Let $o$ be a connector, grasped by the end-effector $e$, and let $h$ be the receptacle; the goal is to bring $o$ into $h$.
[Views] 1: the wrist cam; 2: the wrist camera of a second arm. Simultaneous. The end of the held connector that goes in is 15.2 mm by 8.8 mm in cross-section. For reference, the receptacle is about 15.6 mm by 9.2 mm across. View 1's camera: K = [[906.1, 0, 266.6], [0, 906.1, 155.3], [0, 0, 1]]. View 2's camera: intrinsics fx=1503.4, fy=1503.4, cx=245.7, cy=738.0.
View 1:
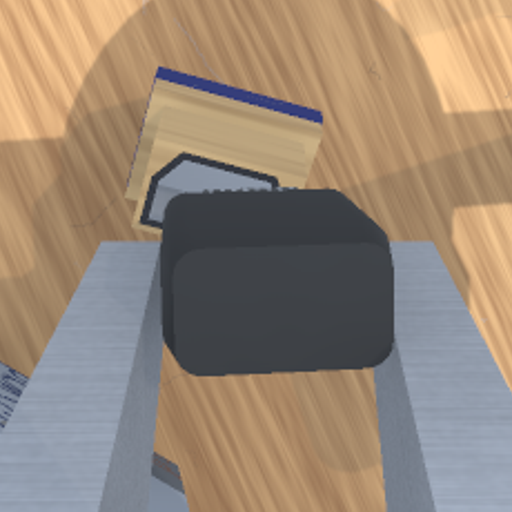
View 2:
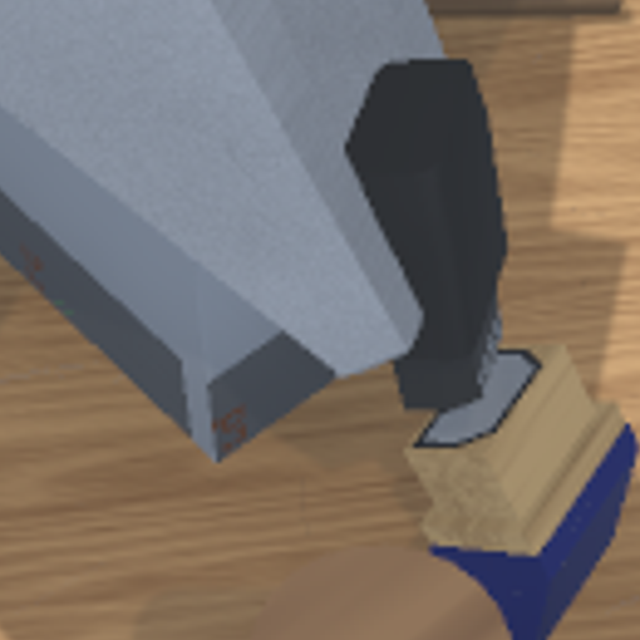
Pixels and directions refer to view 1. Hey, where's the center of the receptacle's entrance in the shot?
(218, 203)

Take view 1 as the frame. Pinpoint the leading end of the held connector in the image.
(250, 225)

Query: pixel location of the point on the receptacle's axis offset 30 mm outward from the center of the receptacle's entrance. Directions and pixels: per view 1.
(202, 348)

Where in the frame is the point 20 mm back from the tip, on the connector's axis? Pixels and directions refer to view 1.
(267, 267)

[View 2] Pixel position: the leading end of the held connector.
(456, 365)

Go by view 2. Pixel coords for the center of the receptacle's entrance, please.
(483, 398)

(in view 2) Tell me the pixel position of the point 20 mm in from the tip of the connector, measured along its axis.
(428, 227)

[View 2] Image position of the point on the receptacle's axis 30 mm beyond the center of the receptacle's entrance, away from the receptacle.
(376, 191)

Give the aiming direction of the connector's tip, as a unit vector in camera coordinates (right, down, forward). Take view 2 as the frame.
[0.26, 0.53, 0.81]

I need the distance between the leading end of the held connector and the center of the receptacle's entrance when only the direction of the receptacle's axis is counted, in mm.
8.4

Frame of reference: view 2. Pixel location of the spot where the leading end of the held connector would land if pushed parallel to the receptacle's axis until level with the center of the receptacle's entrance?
(484, 419)

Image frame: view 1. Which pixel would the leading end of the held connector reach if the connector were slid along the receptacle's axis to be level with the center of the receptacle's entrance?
(252, 193)

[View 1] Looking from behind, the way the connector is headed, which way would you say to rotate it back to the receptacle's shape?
Clockwise.

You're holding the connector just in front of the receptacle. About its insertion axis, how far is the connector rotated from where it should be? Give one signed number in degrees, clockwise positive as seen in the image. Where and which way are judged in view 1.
-16.5°

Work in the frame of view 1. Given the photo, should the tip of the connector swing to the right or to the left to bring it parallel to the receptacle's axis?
Right

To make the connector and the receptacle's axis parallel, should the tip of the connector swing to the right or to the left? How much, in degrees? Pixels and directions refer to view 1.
4.2° right

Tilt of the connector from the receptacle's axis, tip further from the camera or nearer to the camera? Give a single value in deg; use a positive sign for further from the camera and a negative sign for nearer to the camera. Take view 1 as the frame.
17.6

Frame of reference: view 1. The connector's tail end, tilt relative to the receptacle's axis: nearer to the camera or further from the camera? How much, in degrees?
17.6° nearer

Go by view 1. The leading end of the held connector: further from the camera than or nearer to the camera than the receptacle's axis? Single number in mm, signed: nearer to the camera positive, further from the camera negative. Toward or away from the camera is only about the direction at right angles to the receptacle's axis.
1.8

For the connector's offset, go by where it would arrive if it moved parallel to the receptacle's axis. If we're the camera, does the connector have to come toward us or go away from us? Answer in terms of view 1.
away from us

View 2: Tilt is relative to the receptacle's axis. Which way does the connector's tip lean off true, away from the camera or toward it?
Away

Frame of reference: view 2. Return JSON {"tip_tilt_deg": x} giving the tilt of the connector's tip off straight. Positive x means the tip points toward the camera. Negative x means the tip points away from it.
{"tip_tilt_deg": -13.9}

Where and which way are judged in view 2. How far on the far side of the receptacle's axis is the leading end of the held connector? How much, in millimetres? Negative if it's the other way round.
-4.4

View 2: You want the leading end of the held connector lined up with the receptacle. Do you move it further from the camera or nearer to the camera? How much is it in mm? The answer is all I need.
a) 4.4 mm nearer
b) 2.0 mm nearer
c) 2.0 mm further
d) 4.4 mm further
d

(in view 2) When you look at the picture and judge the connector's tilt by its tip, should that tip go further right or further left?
The tip should go further right.

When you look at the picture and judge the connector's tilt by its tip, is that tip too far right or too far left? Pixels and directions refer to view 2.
The tip is too far left.
